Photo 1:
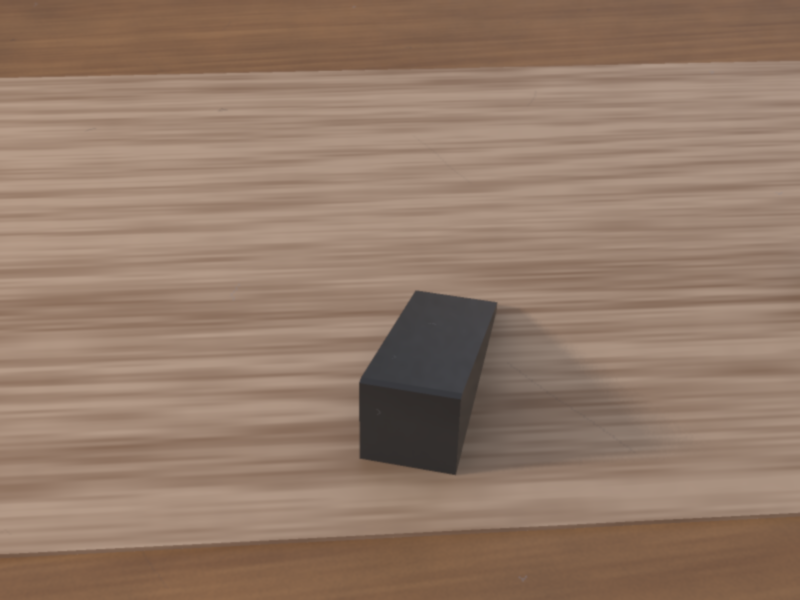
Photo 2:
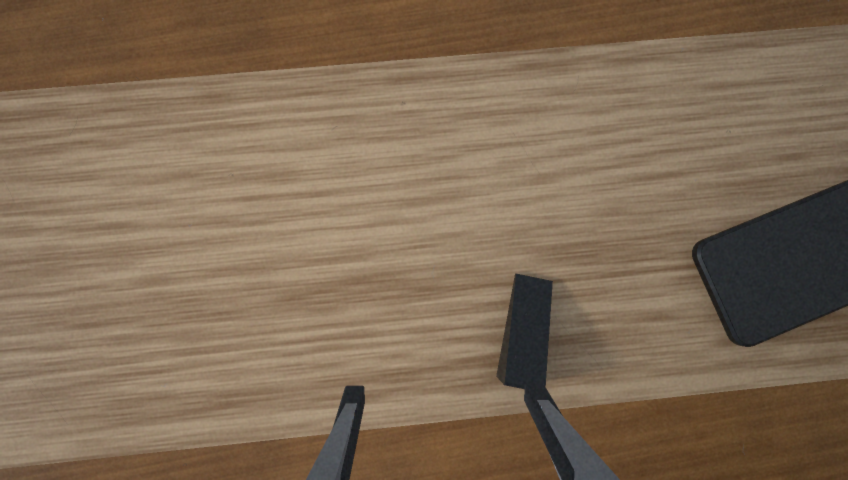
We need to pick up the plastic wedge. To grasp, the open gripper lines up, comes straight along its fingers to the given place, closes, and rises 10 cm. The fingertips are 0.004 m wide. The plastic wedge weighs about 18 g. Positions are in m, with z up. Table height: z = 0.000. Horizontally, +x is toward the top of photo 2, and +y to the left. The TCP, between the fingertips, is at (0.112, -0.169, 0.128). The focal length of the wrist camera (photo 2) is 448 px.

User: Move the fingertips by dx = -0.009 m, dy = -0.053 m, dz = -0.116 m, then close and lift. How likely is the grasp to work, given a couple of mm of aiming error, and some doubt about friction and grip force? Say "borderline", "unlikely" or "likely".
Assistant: likely
